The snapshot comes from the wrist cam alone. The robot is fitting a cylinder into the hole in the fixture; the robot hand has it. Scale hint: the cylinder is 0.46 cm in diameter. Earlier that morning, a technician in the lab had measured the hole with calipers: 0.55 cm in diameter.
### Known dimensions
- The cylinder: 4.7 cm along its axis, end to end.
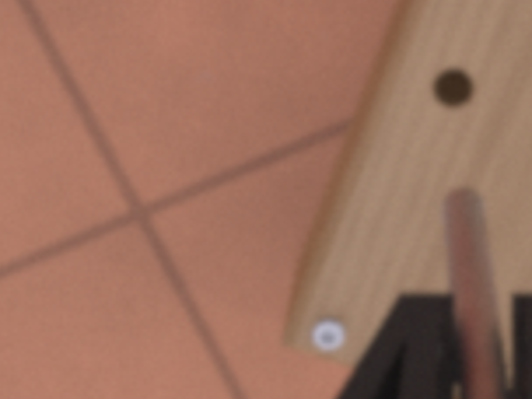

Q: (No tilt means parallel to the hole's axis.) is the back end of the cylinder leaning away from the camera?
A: no
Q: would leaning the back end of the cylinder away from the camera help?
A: yes
